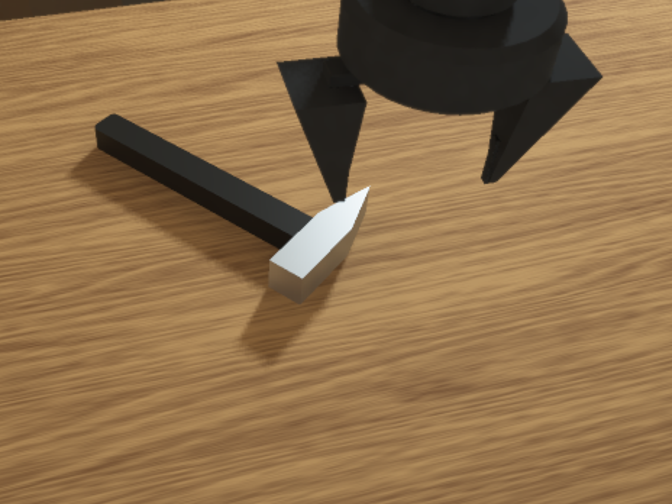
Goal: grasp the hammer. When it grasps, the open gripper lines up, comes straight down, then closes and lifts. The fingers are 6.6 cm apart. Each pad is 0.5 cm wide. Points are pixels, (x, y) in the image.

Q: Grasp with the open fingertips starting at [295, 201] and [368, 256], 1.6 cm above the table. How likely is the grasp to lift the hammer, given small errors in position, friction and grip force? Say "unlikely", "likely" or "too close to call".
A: likely
